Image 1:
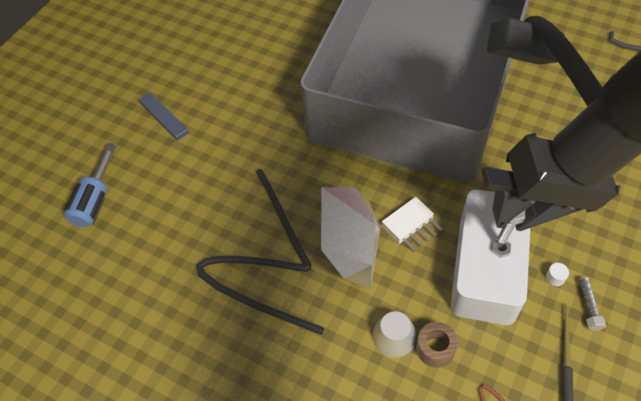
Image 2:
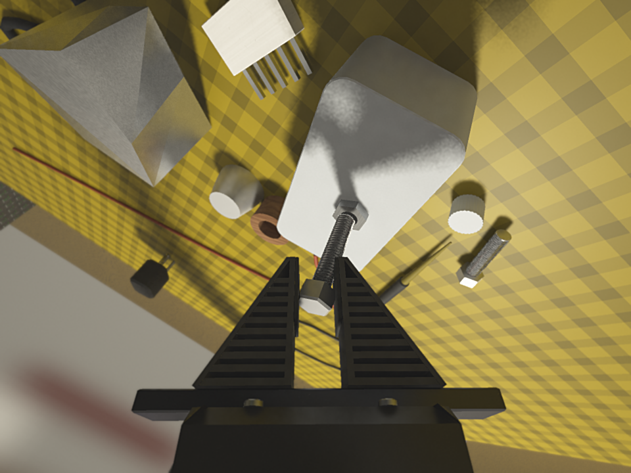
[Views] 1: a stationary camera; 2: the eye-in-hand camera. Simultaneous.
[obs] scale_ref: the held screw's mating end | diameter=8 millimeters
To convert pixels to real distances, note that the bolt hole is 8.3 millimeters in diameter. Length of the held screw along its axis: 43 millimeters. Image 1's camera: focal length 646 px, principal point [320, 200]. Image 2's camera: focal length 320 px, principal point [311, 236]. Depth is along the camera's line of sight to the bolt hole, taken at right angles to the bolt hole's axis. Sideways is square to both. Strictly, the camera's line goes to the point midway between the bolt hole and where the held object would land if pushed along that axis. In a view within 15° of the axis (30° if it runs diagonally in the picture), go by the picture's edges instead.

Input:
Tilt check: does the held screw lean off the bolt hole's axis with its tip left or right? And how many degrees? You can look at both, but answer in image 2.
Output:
left, 4°
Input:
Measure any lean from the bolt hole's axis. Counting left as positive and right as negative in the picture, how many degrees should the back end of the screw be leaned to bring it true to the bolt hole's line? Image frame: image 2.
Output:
4°
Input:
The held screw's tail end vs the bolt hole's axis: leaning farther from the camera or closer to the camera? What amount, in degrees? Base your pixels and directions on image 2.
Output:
farther, 1°
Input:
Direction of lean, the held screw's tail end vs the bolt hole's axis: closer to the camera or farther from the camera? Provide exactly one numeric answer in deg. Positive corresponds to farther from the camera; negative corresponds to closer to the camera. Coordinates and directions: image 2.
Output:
+1
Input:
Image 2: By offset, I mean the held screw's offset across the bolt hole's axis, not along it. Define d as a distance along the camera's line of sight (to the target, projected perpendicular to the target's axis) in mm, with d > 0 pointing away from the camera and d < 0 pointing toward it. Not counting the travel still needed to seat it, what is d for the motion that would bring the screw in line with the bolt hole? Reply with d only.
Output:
4.0
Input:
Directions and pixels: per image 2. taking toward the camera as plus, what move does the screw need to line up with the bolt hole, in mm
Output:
-4.0 mm
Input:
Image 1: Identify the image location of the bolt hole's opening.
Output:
[501, 246]
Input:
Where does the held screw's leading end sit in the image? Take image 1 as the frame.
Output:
[501, 239]
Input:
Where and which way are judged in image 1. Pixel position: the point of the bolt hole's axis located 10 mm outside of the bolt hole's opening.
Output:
[504, 240]
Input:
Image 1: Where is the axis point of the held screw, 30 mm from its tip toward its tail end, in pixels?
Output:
[512, 220]
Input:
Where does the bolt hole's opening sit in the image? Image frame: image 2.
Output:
[348, 218]
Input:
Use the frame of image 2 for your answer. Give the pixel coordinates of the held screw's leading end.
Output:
[346, 219]
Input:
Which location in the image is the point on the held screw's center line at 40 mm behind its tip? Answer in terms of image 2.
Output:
[315, 298]
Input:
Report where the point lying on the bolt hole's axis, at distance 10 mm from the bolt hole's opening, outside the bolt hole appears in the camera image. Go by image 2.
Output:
[341, 234]
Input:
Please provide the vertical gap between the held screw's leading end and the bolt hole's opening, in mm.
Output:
5.0 mm
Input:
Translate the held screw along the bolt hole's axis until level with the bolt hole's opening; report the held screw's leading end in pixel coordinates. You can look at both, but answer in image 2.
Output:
[349, 212]
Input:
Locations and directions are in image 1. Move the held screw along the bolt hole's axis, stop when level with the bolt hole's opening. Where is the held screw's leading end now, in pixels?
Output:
[500, 242]
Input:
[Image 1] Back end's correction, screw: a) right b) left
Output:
b
